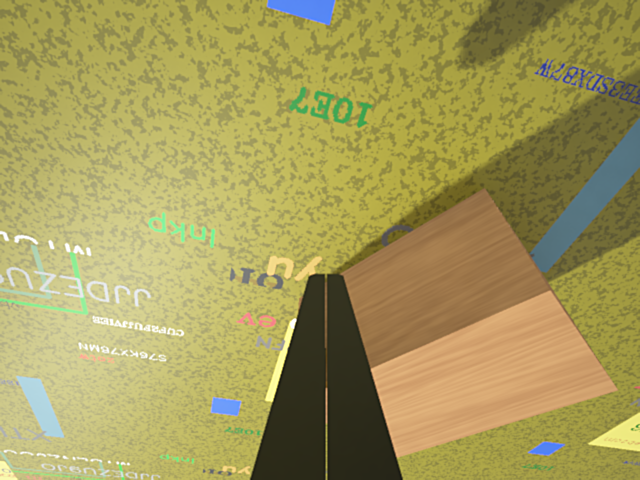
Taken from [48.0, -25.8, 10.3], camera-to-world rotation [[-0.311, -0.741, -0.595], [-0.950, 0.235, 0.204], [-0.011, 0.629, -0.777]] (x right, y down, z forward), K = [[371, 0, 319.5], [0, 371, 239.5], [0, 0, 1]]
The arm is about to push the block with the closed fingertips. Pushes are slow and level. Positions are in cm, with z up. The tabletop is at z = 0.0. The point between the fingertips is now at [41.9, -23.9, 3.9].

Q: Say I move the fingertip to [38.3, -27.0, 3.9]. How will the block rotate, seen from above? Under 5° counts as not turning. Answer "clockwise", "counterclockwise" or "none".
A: clockwise

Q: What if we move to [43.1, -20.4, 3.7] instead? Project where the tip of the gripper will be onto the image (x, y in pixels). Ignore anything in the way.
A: [176, 270]

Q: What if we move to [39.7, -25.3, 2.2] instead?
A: [390, 278]
